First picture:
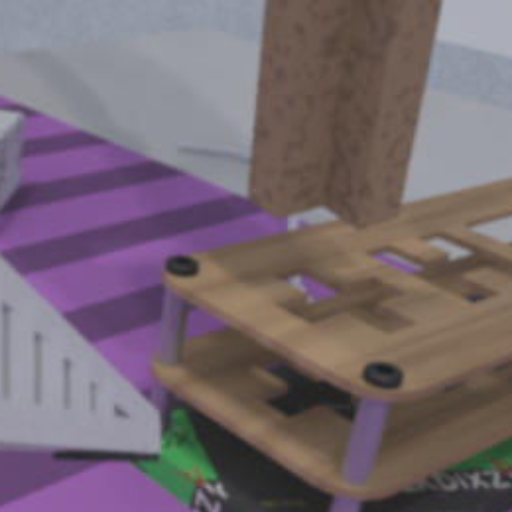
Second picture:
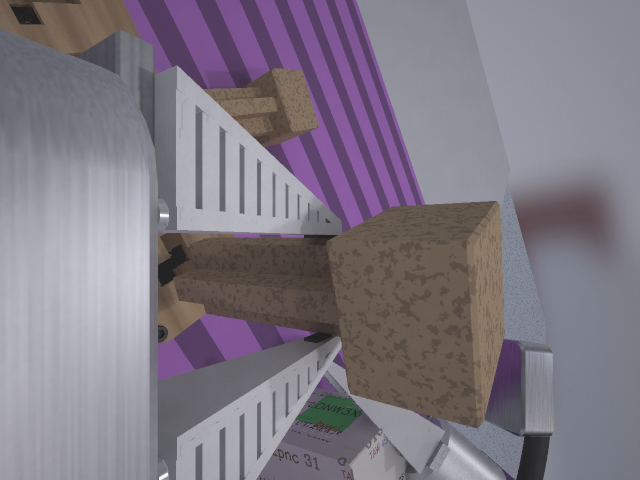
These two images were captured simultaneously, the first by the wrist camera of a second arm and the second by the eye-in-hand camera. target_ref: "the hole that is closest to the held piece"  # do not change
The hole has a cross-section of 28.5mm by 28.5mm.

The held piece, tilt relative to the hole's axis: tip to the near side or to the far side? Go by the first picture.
Far side
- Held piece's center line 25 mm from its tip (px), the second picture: (252, 279)
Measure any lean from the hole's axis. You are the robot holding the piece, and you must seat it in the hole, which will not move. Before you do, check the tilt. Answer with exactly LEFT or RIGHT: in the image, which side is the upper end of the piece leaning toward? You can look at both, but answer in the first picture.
LEFT
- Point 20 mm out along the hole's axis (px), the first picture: (368, 195)
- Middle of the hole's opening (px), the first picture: (342, 298)
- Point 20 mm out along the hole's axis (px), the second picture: (211, 257)
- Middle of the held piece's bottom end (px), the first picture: (326, 193)
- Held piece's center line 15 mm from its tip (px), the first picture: (338, 109)
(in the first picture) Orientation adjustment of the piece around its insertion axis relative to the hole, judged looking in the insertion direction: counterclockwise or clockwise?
counterclockwise
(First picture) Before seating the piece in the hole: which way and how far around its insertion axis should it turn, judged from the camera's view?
counterclockwise 10°
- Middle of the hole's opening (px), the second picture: (184, 261)
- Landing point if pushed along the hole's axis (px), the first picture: (303, 293)
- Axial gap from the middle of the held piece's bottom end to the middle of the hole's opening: 19.3 mm
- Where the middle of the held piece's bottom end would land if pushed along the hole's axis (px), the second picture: (179, 278)
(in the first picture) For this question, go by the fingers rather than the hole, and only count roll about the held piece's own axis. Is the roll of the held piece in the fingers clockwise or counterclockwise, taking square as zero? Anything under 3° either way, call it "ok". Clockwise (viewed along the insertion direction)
Counterclockwise
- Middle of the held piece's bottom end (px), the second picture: (205, 275)
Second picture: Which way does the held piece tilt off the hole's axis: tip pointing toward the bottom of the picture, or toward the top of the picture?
Up
